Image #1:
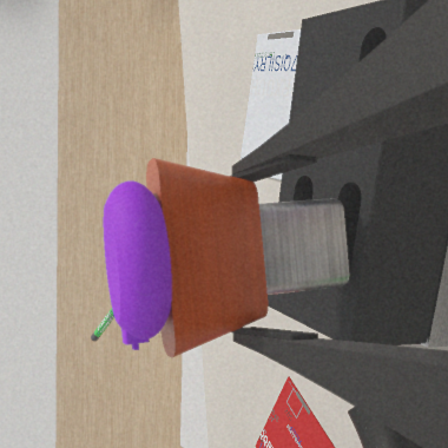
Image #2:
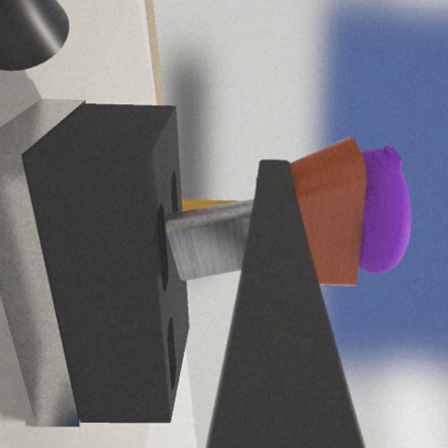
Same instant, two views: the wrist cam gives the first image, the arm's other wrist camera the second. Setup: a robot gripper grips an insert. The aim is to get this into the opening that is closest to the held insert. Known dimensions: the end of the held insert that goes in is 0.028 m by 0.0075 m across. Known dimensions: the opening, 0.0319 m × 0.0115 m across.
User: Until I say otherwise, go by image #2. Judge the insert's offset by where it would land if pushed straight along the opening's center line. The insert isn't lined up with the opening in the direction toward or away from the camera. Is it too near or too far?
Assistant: Too near
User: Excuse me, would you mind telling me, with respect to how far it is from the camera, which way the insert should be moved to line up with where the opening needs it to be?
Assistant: Farther from the camera
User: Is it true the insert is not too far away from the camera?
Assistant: Yes
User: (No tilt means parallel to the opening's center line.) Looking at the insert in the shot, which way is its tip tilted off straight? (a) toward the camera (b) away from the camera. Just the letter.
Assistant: a
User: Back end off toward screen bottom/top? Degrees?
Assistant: Toward screen top, 11.1°
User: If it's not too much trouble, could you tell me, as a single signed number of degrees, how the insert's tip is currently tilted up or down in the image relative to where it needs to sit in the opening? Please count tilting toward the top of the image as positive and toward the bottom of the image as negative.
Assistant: -11.1°
